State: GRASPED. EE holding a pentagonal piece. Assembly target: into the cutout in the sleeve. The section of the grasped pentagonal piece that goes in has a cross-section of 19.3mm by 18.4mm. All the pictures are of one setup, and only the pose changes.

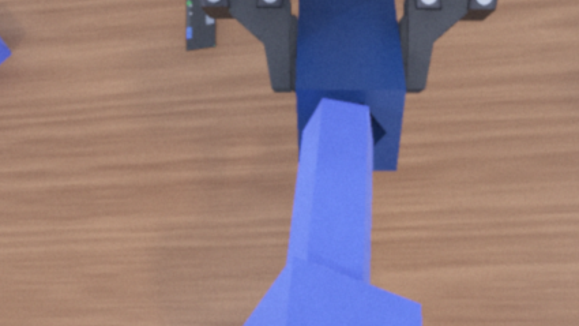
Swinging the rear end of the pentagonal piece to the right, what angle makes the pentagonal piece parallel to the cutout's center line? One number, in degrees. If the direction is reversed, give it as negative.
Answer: +4
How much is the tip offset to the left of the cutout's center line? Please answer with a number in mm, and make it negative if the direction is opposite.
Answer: +2.4
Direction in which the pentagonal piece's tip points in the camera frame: [0.04, -0.80, 0.60]
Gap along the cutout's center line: 1.8 mm

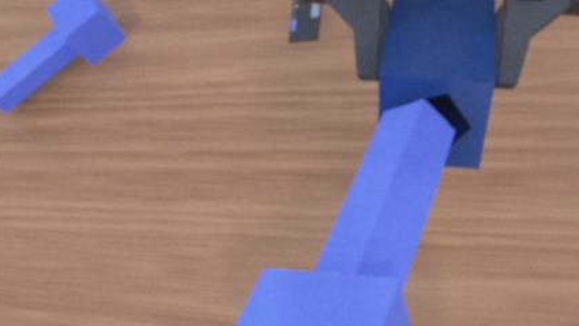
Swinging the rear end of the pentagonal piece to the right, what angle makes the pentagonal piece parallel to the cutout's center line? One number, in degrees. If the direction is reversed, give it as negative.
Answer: +10
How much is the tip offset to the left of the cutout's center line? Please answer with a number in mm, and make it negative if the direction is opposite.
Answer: +3.5
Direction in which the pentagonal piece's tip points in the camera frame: [0.30, -0.78, 0.56]
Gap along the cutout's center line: 1.5 mm

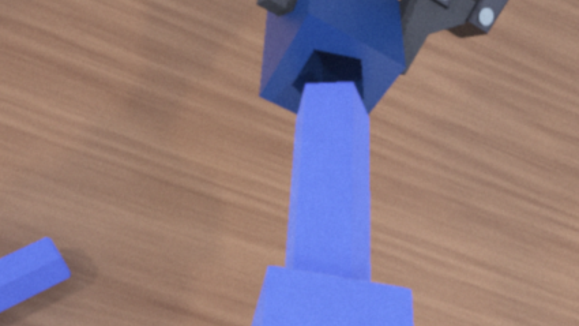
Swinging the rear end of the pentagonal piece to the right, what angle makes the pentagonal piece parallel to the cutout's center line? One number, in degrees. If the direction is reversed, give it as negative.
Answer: +1
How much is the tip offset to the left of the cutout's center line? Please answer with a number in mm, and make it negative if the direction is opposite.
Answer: -0.2
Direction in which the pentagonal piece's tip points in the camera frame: [0.02, -0.85, 0.53]
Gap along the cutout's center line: 6.3 mm

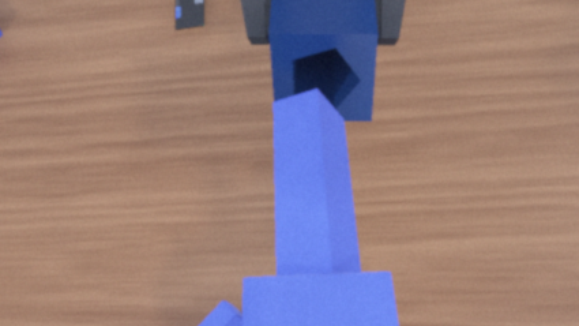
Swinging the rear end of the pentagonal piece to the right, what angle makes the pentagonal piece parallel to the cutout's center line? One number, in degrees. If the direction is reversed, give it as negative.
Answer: -3
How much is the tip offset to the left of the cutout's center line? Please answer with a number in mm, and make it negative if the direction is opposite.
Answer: +4.9
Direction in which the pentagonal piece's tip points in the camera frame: [-0.07, -0.82, 0.57]
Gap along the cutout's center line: 15.8 mm

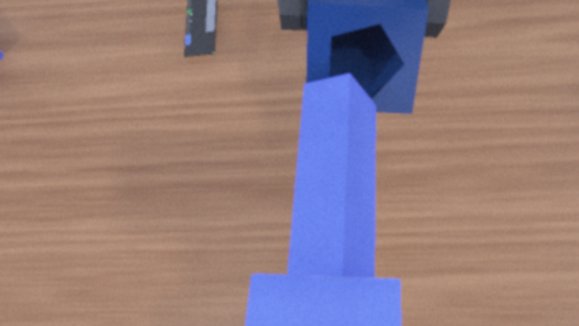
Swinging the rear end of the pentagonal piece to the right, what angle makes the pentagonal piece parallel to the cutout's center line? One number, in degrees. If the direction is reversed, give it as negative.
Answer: +3
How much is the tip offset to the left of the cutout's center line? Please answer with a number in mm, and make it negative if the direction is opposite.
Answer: +7.2
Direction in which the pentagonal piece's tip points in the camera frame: [0.03, -0.86, 0.51]
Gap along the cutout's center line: 2.4 mm

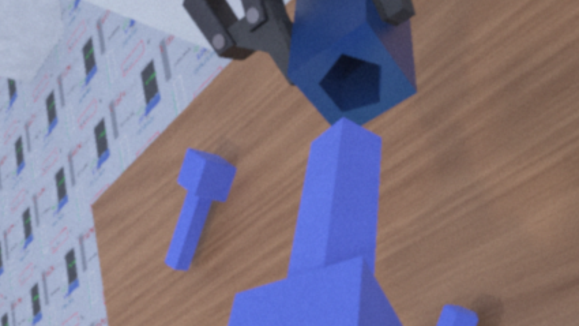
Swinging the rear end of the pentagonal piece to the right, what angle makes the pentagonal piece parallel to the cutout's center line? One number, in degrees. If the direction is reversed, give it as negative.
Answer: +3
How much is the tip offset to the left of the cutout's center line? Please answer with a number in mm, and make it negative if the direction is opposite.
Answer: +1.2
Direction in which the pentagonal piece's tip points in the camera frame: [0.07, -0.74, 0.67]
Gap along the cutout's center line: 28.5 mm

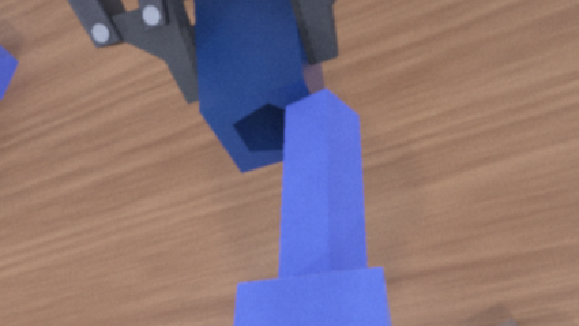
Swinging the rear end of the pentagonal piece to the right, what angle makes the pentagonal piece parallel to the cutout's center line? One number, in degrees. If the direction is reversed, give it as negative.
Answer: +6
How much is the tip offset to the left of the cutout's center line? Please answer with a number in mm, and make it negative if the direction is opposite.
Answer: -14.0
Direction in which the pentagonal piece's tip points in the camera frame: [-0.02, -0.82, 0.58]
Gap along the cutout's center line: 1.7 mm

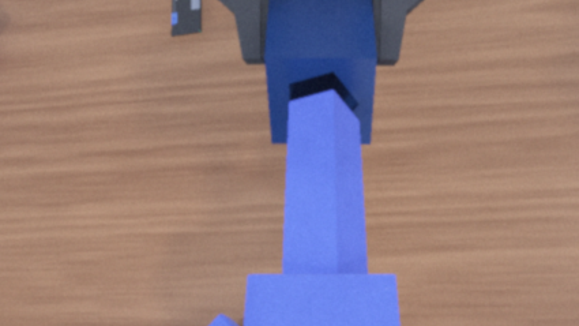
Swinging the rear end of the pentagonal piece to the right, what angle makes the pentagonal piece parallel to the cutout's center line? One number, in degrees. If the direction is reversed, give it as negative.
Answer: 0
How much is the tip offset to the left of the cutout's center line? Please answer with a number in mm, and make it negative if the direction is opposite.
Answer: 0.0
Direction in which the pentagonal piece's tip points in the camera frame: [-0.02, -0.82, 0.58]
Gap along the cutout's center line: 6.1 mm
